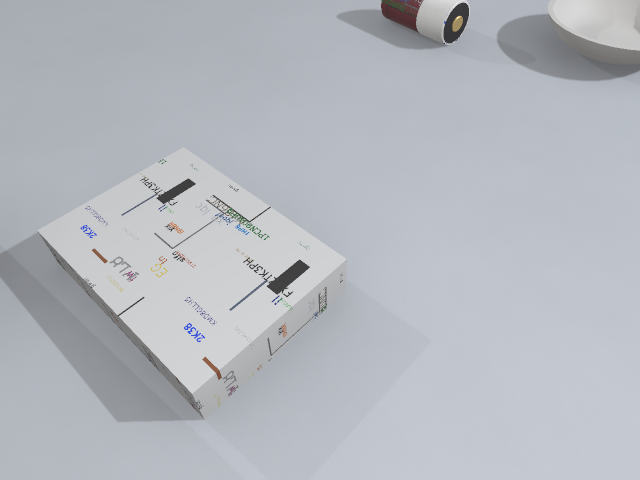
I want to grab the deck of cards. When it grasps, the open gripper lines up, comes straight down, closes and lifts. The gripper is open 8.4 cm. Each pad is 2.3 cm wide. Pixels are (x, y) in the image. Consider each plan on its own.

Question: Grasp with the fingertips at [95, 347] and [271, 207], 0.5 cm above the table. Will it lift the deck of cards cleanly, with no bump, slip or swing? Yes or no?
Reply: Yes

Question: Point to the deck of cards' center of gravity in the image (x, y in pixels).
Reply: [192, 260]

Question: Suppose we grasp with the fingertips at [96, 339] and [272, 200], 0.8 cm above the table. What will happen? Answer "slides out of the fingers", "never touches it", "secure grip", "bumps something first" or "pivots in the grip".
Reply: secure grip

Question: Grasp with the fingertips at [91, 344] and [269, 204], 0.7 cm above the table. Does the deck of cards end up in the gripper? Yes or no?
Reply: Yes

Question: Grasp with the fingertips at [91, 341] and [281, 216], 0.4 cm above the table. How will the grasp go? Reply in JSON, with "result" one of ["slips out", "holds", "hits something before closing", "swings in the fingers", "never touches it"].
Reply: {"result": "holds"}
